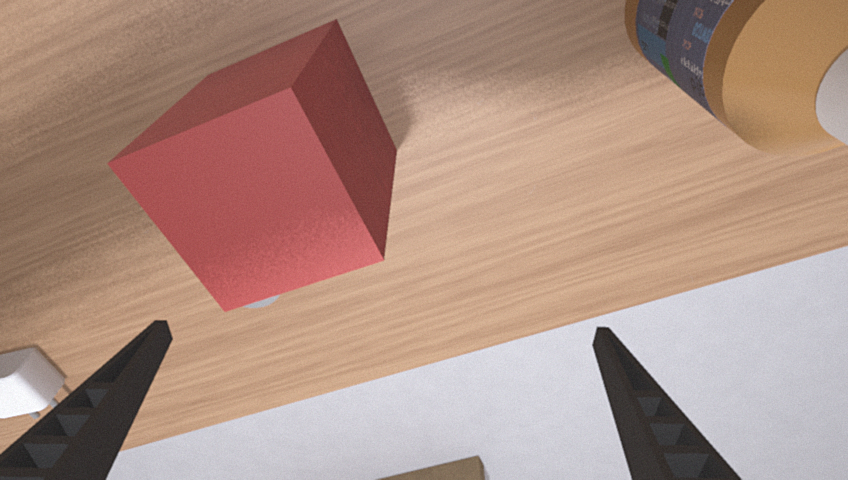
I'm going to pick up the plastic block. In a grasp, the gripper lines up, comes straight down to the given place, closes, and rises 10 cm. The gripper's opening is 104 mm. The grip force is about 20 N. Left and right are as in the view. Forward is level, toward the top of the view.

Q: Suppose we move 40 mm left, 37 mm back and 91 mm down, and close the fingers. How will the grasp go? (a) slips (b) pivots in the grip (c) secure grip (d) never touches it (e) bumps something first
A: a

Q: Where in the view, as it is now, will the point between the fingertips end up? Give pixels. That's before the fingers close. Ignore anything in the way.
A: (306, 247)

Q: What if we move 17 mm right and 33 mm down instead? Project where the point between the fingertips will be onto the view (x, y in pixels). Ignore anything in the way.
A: (446, 255)

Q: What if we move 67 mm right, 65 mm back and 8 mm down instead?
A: (598, 463)

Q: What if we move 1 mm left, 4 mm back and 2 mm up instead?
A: (378, 350)

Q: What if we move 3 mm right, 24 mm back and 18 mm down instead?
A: (399, 351)

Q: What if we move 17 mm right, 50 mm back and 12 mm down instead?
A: (444, 423)

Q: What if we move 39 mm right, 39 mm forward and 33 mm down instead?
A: (539, 131)

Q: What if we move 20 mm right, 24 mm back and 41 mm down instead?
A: (455, 299)
